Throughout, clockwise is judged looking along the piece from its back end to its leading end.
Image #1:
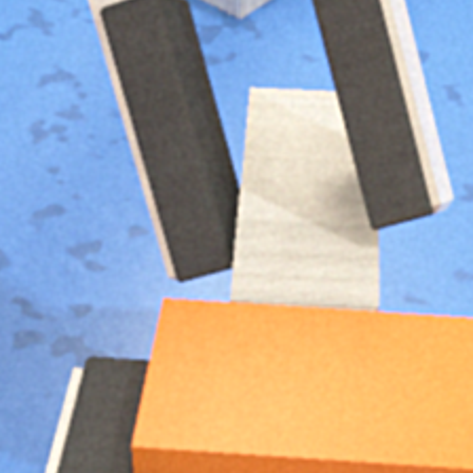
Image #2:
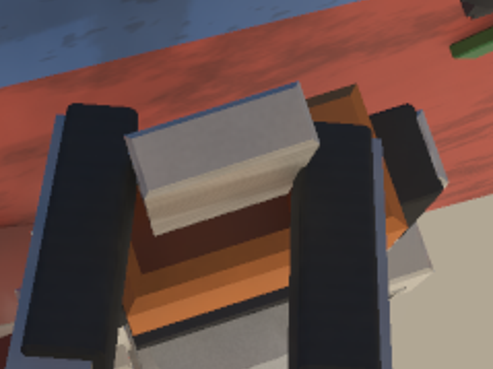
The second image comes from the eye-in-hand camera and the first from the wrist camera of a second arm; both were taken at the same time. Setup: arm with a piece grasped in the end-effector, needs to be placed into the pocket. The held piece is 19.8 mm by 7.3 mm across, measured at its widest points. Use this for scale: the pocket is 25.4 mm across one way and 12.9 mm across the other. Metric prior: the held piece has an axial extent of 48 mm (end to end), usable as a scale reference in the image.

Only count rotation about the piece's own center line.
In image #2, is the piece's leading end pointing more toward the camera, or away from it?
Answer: away
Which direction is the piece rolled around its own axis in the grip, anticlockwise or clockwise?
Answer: anticlockwise
